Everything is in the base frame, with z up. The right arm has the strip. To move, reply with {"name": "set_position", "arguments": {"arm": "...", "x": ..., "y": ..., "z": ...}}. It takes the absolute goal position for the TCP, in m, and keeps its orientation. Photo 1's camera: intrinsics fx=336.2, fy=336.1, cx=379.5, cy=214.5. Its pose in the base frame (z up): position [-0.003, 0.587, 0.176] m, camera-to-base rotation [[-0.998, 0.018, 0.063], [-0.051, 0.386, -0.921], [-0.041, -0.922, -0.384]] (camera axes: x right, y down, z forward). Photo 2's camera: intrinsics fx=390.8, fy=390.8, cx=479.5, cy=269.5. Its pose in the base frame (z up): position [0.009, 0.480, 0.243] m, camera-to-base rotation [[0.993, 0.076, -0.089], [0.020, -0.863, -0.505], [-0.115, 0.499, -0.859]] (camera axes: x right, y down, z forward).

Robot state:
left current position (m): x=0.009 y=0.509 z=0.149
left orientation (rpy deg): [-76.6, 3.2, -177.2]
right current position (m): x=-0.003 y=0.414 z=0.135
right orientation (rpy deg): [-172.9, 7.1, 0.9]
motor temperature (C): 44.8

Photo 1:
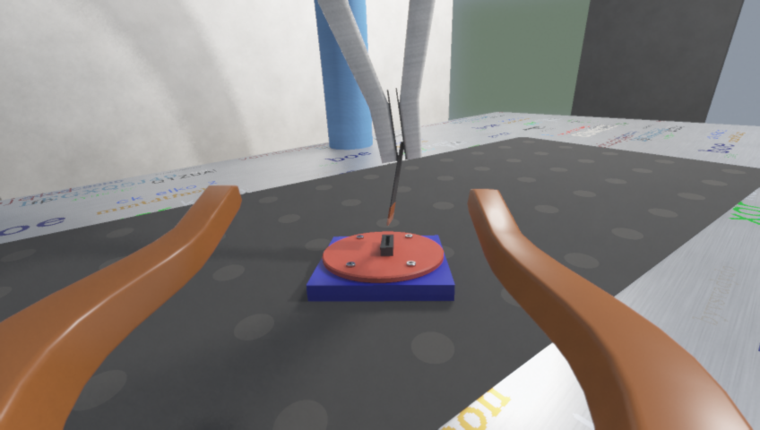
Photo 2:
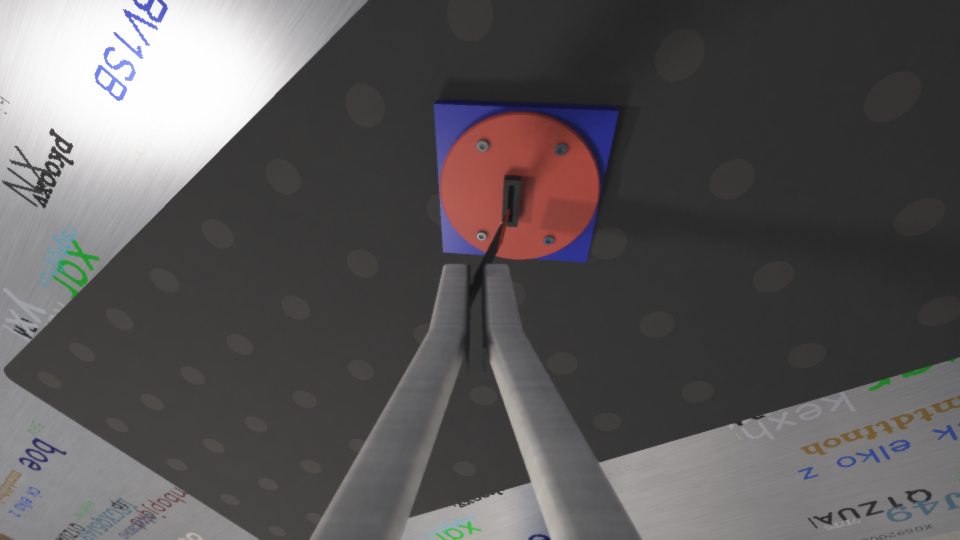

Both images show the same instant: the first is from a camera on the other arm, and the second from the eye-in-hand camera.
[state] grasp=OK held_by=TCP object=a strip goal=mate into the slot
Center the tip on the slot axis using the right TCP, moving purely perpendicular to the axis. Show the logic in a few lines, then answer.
Now at x=-0.003 y=0.414 z=0.135
Move by x=0.002 y=0.005 z=0.001
x: -0.003 + 0.002 = -0.001
y: 0.414 + 0.005 = 0.419
z: 0.135 + 0.001 = 0.136
=> {"name": "set_position", "arguments": {"arm": "right", "x": -0.001, "y": 0.419, "z": 0.136}}
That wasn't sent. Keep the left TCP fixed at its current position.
{"name": "set_position", "arguments": {"arm": "left", "x": 0.009, "y": 0.509, "z": 0.149}}
